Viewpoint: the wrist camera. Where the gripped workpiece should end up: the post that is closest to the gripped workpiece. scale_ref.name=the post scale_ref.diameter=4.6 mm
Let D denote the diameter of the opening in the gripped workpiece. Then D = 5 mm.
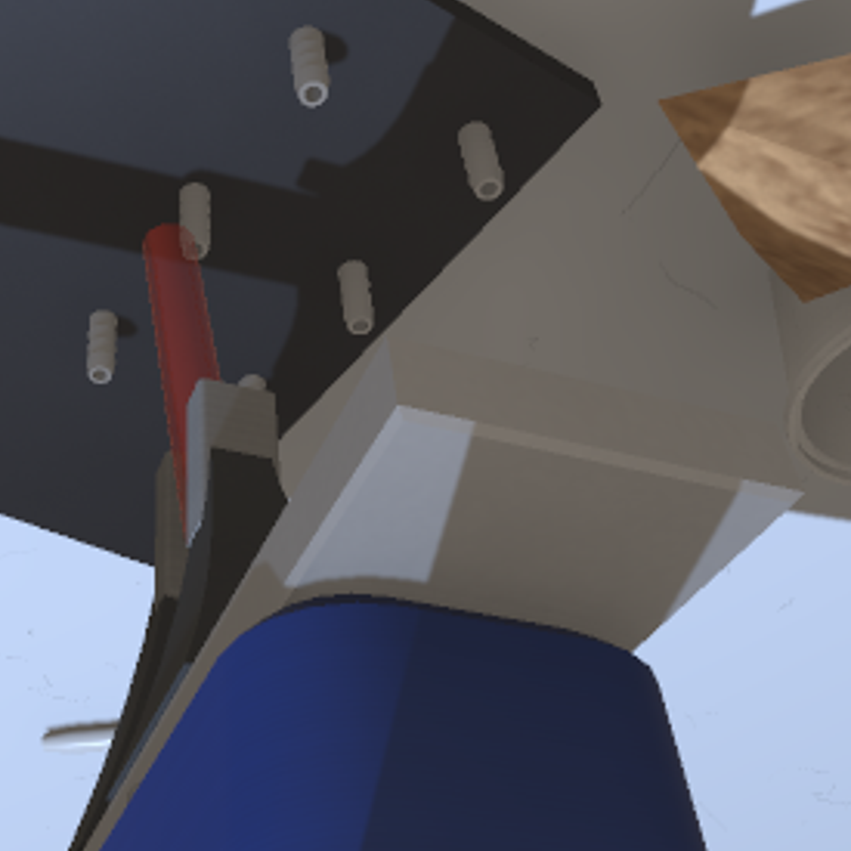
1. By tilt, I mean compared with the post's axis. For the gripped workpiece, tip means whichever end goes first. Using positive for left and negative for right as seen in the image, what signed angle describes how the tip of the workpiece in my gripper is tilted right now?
6°
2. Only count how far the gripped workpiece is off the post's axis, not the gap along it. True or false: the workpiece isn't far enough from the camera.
True
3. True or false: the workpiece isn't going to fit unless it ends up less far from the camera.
False
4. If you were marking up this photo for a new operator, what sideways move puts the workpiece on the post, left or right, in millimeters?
Right, 3.8 mm
